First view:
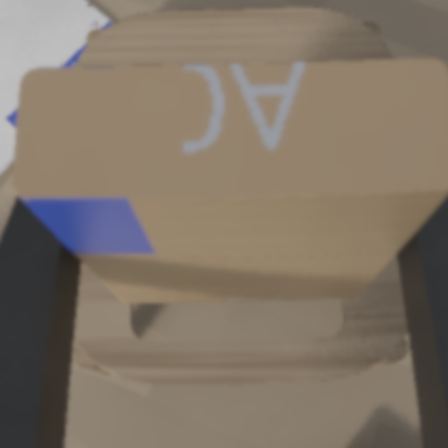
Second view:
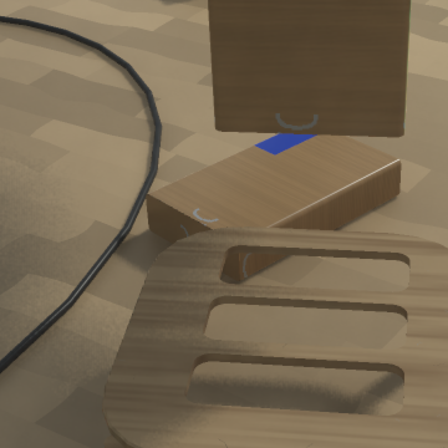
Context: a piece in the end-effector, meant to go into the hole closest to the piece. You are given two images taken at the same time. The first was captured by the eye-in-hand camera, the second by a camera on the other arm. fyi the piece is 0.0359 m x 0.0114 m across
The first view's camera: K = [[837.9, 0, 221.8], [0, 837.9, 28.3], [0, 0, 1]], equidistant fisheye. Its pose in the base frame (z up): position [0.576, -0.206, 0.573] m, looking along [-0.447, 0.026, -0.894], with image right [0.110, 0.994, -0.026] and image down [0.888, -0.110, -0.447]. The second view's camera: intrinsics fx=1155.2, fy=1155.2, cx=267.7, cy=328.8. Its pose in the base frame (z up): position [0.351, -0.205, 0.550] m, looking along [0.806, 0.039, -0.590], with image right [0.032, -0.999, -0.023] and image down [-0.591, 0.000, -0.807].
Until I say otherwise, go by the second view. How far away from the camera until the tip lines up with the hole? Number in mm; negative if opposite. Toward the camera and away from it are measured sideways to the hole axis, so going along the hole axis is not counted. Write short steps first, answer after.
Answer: Tip at x=311, y=121, hole at x=314, y=267
Gap along the axis ≈ 34.0 mm
Pushed straight in, it lands at x=311, y=269
Its miss has a component of 1.8 px closer to the camera
Scale that way ≈ 2.62 px/mm
Offset = 1.8 / 2.62 = 0.7 mm
So: 0.7

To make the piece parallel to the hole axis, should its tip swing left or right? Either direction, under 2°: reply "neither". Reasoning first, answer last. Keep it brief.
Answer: Tip at x=311, y=121
20 mm back along its center line: x=310, y=20
If it were straight, that would be at x=310, y=20
The difference has a component of 0.3 px left
At about 5.51 px/mm, that's 0.3 / 5.51 = 0.1 mm
Its top leans asin(0.1 / 20) = 0° that way
So: neither

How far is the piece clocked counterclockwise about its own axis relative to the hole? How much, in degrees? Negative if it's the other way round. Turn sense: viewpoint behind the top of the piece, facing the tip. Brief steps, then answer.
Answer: Across its tip, its midline runs from x=218, y=118 to x=405, y=124
Matched to the hole, that would run from x=218, y=118 to x=405, y=124
So it's rolled about 0°
So: 0

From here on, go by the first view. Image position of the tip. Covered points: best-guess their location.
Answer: x=239, y=263

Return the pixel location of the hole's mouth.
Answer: x=236, y=300

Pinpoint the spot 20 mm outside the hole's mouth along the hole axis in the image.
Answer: x=235, y=283

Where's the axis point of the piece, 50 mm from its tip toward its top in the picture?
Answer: x=236, y=163

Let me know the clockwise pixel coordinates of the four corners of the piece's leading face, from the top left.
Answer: x=117, y=227, x=358, y=221, x=363, y=297, x=116, y=303

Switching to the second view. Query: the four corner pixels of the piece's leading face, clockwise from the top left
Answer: x=223, y=105, x=406, y=111, x=404, y=138, x=213, y=131

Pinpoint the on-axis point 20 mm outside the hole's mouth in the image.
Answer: x=314, y=183

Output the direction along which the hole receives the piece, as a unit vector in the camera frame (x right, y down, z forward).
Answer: [0.02, 0.81, 0.59]

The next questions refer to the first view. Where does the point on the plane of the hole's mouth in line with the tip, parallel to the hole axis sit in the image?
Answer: x=240, y=296
